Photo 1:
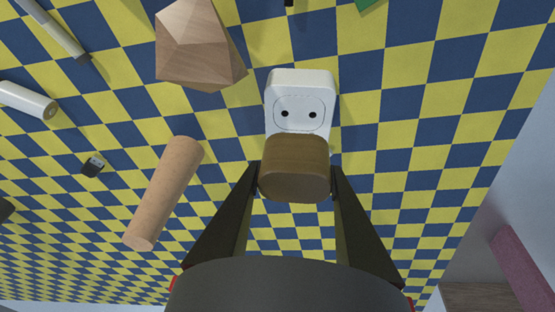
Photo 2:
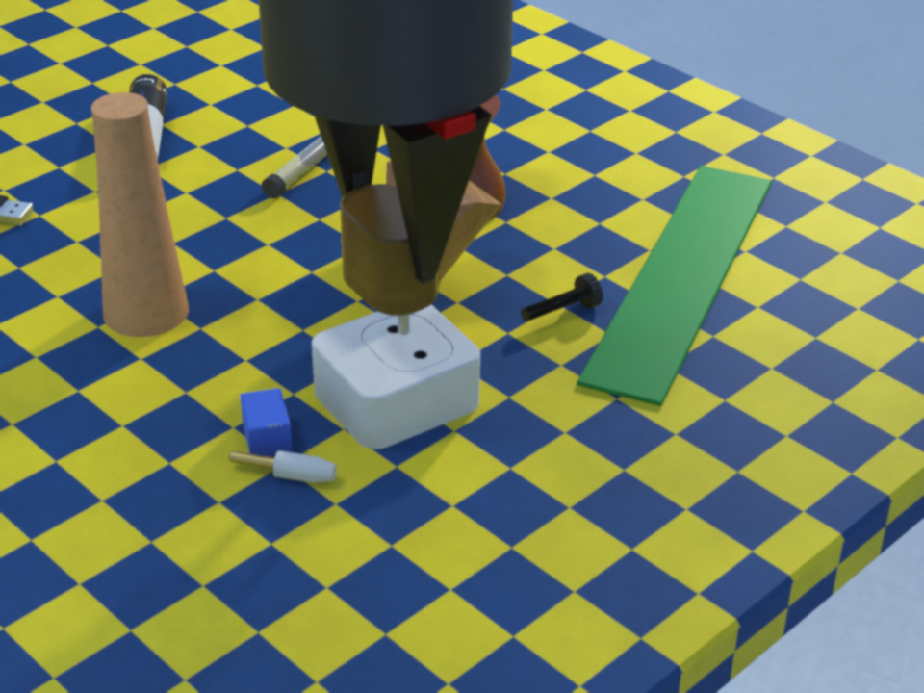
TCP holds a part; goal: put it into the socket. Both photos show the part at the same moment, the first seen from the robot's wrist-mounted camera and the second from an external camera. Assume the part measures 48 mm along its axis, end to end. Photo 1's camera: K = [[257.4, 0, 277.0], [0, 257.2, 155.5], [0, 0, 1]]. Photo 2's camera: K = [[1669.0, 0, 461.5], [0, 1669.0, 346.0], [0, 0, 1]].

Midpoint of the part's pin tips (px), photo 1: [297, 133]
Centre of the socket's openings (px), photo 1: [298, 114]
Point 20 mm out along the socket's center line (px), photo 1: [297, 132]
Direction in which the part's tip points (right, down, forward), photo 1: [0.09, -0.68, 0.73]
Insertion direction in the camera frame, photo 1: [0.09, -0.68, 0.73]
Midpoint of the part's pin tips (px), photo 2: [390, 319]
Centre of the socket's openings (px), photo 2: [407, 342]
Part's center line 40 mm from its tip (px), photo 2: [388, 229]
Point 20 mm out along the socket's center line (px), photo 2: [406, 298]
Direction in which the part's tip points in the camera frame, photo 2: [-0.01, 0.80, 0.60]
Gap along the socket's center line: 12.8 mm
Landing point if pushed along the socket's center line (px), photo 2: [390, 347]
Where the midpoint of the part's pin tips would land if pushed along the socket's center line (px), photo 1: [297, 122]
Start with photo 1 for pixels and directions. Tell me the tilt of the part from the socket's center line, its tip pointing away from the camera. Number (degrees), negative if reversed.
0
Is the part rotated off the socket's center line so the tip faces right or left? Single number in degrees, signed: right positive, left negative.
0
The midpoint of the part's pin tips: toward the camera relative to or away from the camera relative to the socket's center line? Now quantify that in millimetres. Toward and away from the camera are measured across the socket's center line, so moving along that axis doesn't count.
Away, 6.9 mm
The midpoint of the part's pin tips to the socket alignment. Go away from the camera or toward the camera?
Toward
